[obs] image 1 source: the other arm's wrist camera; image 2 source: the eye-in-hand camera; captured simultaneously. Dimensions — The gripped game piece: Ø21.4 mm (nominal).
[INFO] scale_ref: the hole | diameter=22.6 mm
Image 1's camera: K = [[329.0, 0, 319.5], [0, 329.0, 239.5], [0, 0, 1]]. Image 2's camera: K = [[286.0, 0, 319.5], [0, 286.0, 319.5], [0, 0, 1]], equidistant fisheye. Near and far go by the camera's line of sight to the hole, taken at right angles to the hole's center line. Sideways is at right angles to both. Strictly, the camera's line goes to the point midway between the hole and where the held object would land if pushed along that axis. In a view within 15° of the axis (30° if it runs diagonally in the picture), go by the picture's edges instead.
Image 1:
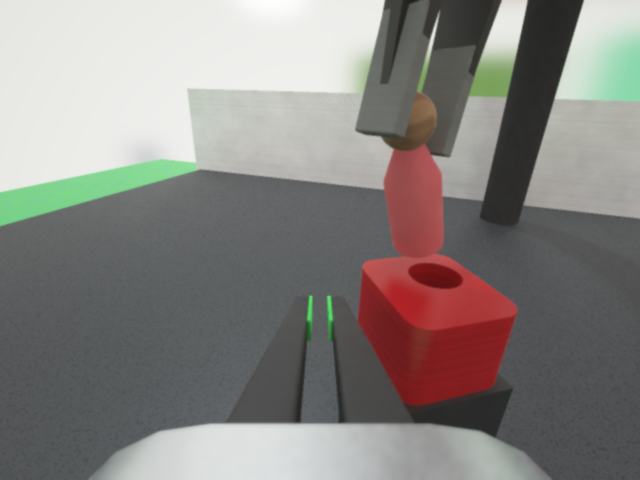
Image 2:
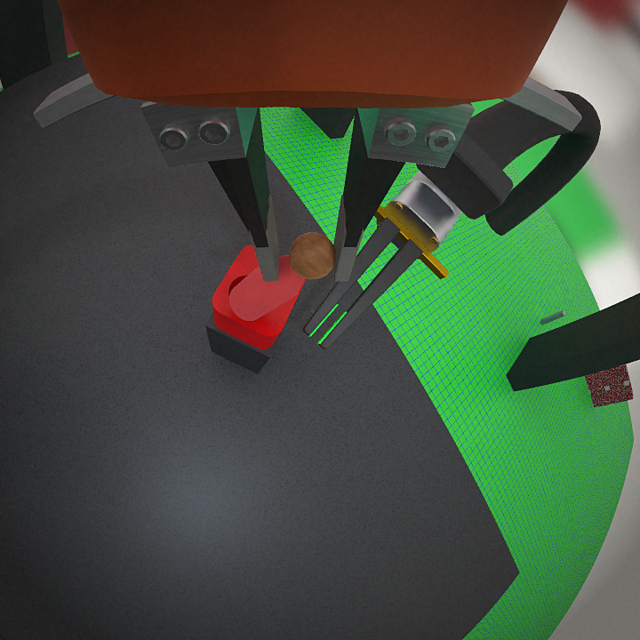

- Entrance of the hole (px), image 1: [434, 274]
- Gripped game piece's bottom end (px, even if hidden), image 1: [417, 241]
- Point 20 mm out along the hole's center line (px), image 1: [443, 231]
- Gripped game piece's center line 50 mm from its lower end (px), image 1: [407, 135]
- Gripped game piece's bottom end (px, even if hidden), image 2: [246, 302]
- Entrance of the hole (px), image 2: [247, 292]
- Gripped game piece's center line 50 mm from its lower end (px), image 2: [304, 261]
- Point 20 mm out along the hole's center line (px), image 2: [250, 277]
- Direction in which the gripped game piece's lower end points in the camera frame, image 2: [-0.66, 0.30, 0.69]
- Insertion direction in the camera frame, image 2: [-0.31, 0.31, 0.90]
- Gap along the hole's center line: 11.5 mm
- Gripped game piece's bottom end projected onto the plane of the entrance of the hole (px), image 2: [245, 309]
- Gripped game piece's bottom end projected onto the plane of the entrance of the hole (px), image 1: [414, 264]
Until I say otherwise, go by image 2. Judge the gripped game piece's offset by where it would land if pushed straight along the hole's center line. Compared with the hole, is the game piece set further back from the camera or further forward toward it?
Further forward
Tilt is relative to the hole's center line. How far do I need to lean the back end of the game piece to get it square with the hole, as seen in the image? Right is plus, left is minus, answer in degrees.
-23°
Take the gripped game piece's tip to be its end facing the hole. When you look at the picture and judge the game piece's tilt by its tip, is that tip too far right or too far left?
The tip is too far left.
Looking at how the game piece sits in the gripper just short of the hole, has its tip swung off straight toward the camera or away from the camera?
Its tip has swung 6° toward the camera.
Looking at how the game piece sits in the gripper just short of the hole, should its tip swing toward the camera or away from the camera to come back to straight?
Its tip should swing 6° away from the camera.
